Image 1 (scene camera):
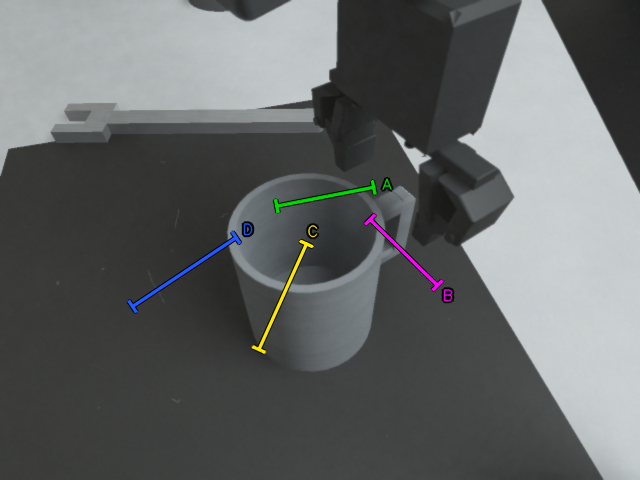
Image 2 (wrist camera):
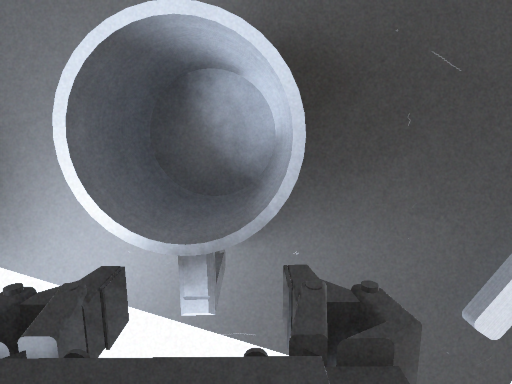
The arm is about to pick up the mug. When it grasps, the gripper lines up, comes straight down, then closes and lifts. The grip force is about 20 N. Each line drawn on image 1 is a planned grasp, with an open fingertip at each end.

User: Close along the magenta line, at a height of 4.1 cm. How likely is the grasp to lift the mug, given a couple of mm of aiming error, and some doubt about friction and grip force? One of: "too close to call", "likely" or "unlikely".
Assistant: likely
